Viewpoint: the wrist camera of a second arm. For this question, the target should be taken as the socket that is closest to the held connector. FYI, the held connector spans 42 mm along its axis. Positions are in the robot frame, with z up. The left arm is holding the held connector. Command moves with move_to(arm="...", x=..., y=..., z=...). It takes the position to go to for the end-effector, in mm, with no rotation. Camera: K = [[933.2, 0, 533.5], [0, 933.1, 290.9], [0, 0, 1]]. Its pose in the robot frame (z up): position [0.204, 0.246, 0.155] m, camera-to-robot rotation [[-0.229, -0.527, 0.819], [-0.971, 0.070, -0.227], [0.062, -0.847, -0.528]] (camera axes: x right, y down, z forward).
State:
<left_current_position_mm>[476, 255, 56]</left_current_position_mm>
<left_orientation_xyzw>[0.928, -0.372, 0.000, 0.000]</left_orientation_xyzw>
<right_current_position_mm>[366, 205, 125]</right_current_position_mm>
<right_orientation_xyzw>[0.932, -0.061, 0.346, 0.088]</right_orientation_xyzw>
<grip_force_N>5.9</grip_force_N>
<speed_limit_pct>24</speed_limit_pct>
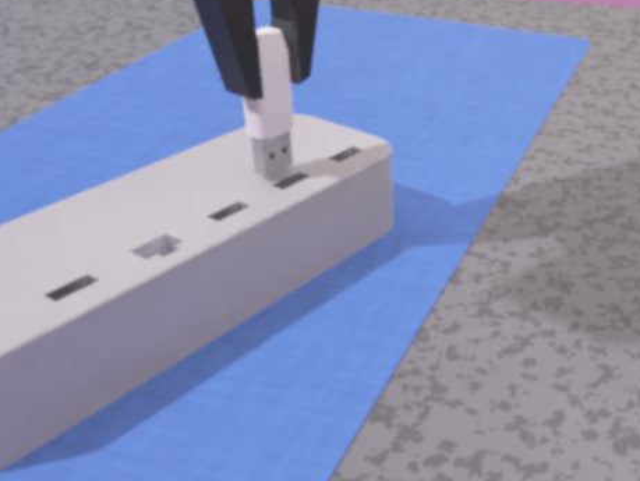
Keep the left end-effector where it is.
move_to(arm="left", x=476, y=255, z=56)
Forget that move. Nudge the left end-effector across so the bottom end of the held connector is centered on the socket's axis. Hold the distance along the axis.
move_to(arm="left", x=471, y=250, z=56)
